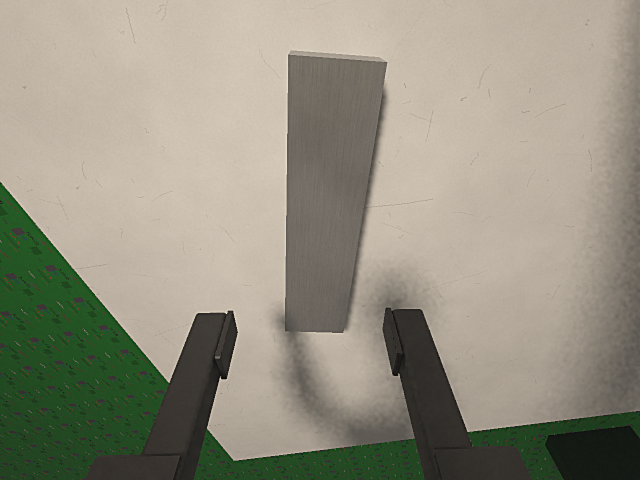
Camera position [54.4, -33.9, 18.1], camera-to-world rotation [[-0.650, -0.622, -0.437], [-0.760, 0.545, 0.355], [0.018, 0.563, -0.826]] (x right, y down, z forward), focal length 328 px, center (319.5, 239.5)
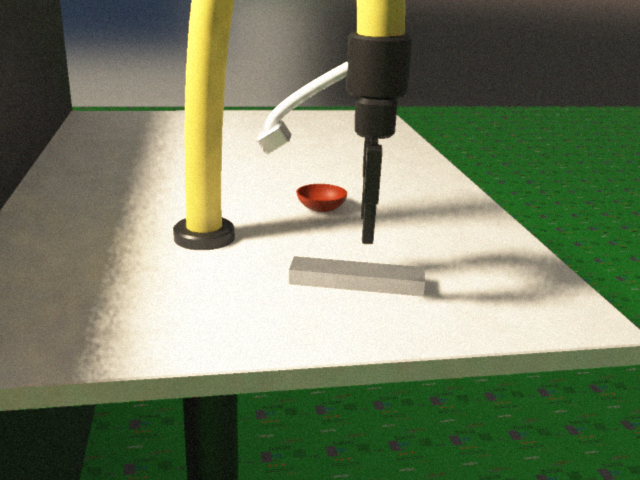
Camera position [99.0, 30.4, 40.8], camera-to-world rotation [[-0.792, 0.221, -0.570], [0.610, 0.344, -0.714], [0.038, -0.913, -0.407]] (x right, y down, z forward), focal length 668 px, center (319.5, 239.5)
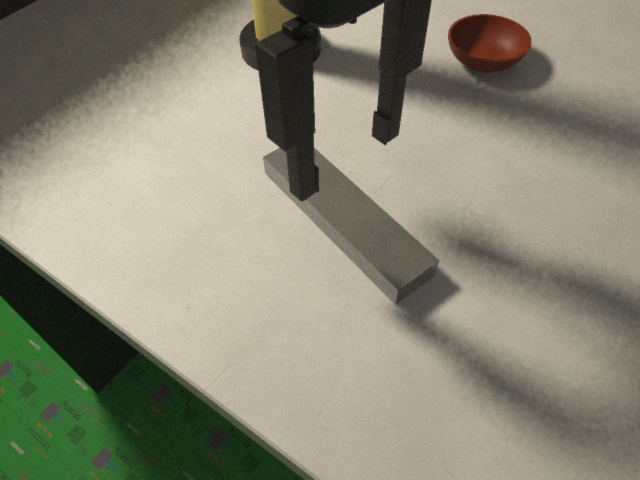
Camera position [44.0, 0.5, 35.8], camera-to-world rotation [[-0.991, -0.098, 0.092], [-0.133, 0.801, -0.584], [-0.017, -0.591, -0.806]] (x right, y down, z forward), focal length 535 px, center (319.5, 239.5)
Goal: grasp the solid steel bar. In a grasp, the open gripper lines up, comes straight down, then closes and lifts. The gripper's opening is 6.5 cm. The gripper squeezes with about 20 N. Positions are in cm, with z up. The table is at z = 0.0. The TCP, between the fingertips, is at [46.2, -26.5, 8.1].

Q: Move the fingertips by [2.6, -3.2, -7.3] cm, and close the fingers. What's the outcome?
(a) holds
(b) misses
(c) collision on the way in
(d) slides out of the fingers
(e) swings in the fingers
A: e

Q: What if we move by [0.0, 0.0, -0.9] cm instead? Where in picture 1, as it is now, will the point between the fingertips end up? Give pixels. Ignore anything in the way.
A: [309, 304]

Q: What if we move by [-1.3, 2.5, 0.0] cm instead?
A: [289, 356]

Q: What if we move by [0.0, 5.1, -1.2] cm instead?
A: [237, 347]

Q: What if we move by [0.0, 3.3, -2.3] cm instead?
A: [263, 315]

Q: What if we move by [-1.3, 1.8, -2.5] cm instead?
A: [301, 311]

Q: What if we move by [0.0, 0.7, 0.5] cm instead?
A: [297, 335]

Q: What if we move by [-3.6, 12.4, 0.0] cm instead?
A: [198, 441]

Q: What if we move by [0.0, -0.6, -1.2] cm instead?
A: [320, 292]
